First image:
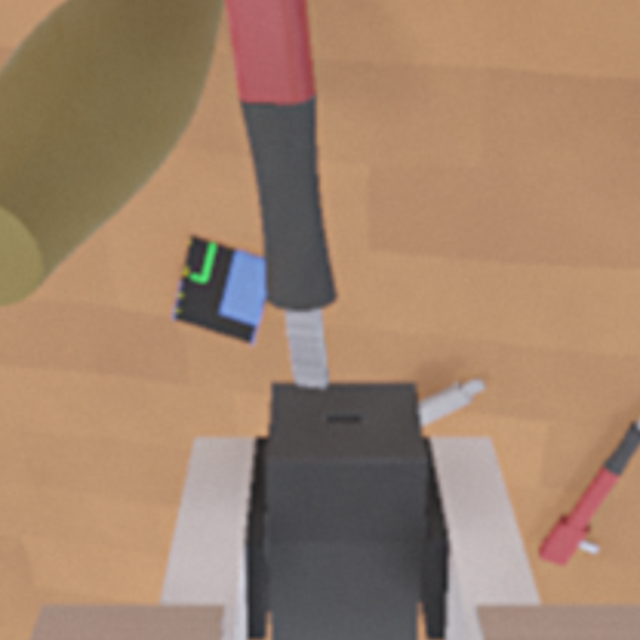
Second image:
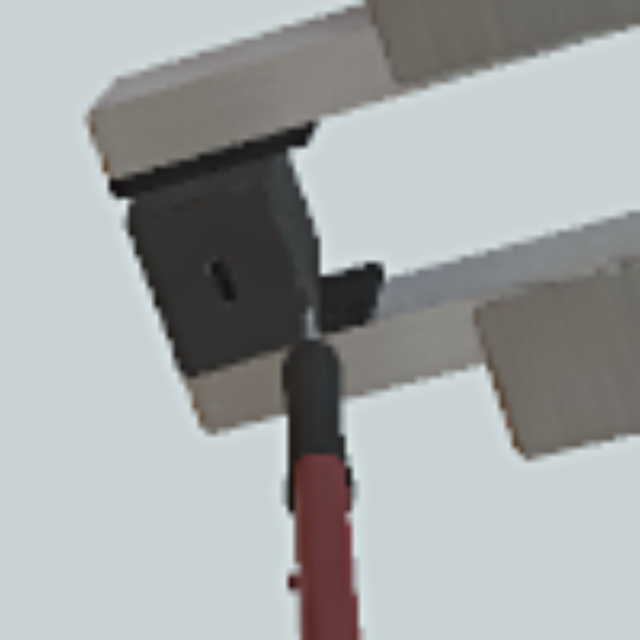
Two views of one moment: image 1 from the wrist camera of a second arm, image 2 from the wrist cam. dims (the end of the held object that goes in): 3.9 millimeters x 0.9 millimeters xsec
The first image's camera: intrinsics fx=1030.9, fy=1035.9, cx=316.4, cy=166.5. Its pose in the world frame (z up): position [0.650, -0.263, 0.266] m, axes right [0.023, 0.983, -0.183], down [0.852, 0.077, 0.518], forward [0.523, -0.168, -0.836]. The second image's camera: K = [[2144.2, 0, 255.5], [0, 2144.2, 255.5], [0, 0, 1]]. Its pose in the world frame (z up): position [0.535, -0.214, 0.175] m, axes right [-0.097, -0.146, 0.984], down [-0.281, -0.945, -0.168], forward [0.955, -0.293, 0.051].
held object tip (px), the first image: (312, 383)
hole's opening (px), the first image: (345, 417)
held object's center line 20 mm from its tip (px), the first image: (291, 209)
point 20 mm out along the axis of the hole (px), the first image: (347, 263)
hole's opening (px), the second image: (222, 281)
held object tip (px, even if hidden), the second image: (308, 327)
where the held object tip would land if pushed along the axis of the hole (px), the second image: (308, 292)
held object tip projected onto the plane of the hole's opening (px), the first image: (312, 463)
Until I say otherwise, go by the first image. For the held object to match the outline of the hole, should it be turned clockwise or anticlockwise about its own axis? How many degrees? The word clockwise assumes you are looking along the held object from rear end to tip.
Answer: Unclear from this view: somewhere between 8° anticlockwise and 41° anticlockwise. I'd look again from closer, or from another side.
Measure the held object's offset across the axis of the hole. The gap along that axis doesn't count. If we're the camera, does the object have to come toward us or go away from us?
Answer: away from us
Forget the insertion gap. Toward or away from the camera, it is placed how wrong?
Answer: Too much toward the camera
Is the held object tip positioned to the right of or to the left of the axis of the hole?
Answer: left
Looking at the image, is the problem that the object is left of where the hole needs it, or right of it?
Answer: It's left of it.
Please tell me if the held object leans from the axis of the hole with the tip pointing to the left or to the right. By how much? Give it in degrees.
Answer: 6° right
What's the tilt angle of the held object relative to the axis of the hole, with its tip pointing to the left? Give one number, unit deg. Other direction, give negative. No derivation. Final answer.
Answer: -6
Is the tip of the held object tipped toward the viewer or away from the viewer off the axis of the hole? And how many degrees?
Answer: 0°
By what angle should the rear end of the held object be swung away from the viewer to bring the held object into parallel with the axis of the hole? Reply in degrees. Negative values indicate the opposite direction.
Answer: 0
